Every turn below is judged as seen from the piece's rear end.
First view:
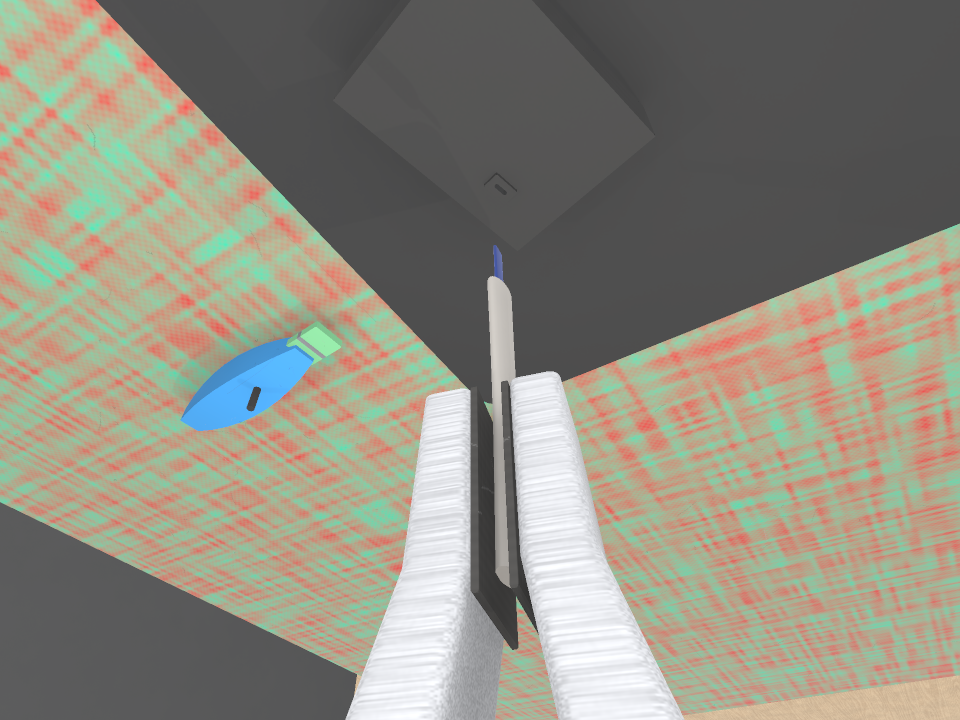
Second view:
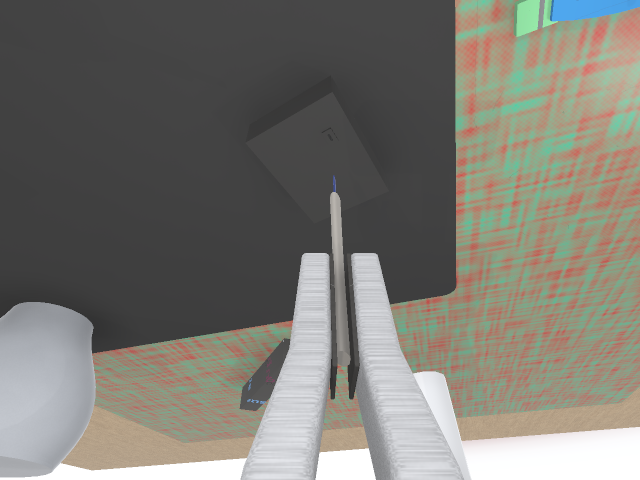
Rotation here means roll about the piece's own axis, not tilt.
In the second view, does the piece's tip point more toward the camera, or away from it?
Away

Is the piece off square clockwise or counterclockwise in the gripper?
Counterclockwise

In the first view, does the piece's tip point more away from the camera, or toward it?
Away
